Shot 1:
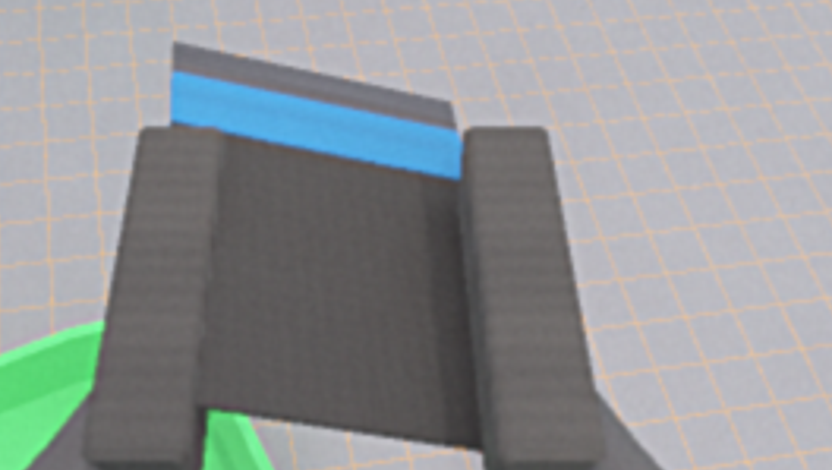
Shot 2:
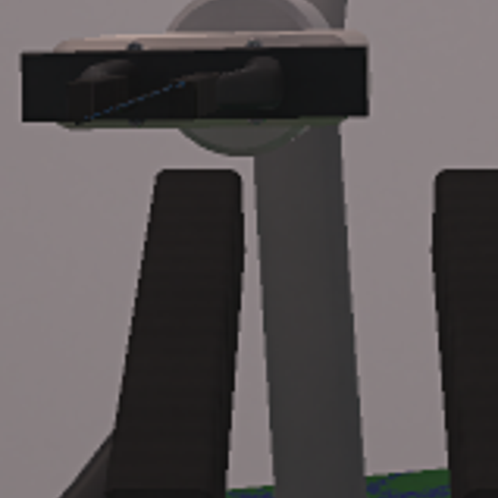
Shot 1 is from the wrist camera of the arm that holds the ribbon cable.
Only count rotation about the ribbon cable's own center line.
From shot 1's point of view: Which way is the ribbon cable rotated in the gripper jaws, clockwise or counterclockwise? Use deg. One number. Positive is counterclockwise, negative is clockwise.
-19
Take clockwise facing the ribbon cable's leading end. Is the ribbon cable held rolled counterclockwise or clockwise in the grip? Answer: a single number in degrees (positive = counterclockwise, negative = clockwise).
19
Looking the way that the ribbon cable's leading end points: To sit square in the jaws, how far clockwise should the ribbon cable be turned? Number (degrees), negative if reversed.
-19
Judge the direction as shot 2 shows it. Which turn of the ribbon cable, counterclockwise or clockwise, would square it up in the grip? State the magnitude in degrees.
19° clockwise
